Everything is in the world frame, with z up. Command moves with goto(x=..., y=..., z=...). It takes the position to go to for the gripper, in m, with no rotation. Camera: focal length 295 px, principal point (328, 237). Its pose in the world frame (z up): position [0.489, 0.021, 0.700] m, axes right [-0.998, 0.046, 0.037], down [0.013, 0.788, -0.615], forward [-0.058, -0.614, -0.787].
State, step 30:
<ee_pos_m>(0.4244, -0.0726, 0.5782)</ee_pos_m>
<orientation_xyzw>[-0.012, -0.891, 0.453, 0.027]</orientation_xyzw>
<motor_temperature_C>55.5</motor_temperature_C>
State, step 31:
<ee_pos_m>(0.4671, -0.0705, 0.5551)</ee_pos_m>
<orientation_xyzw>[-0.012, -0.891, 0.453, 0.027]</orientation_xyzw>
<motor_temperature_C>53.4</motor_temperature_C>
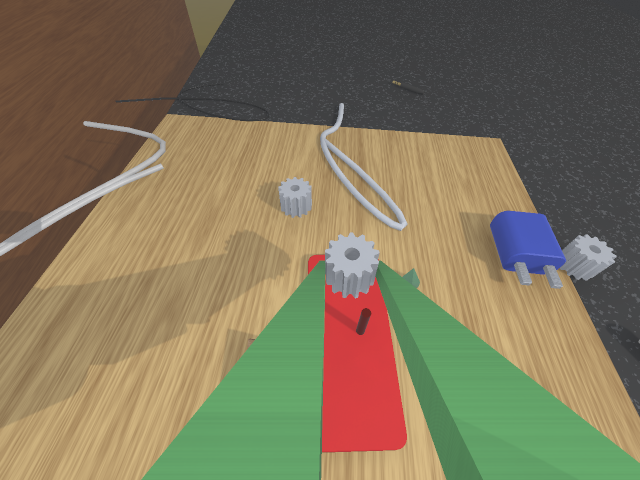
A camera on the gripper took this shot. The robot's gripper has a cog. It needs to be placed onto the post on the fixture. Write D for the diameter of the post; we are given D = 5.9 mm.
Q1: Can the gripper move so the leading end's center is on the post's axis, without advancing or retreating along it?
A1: goto(x=0.4574, y=-0.0538, z=0.5551)
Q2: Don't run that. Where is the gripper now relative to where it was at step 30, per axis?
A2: (0.0427, 0.0021, -0.0231)
